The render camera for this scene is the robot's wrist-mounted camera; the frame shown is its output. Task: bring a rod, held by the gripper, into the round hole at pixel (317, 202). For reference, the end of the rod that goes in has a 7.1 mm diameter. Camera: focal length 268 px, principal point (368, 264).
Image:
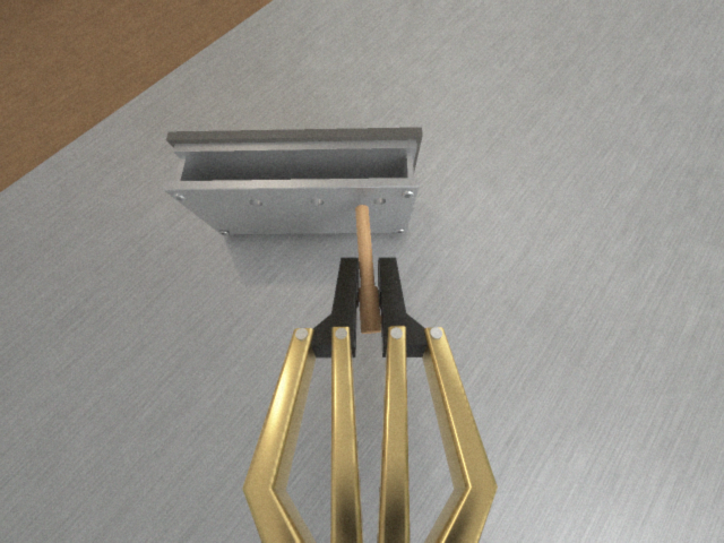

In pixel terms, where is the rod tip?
(361, 207)
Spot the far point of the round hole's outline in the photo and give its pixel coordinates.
(317, 205)
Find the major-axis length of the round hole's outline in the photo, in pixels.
13 px
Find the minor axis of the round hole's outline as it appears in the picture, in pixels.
7 px
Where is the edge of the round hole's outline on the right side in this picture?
(323, 202)
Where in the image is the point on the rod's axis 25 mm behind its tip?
(365, 250)
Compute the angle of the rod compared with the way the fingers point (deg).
23°
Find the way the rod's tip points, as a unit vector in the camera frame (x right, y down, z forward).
[-0.07, -0.94, 0.32]
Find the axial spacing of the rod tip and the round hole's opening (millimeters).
5 mm
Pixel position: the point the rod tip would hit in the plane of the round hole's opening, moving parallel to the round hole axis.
(361, 200)
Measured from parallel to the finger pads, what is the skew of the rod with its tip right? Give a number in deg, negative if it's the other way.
-4
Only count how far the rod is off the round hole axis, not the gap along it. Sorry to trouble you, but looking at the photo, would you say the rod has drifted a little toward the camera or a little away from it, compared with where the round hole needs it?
toward
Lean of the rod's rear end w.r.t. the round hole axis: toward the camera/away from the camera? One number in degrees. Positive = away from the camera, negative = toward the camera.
-1
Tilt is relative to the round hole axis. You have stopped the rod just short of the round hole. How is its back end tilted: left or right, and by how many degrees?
Right, 4°
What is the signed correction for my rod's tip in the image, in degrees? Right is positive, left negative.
4°
